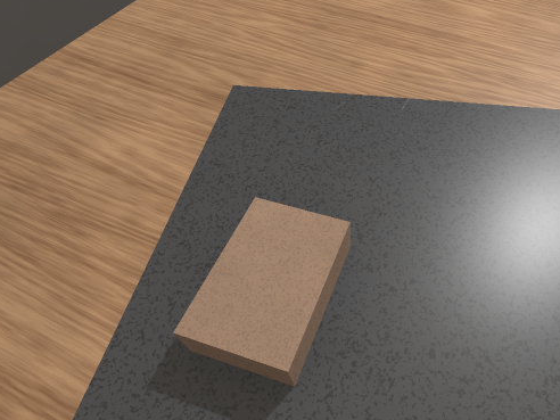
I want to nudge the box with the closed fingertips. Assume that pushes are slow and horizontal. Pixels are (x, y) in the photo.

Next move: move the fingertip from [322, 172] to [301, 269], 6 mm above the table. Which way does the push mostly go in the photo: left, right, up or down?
down

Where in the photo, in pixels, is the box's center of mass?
[273, 283]

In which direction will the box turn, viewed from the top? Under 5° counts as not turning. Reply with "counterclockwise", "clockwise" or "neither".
clockwise
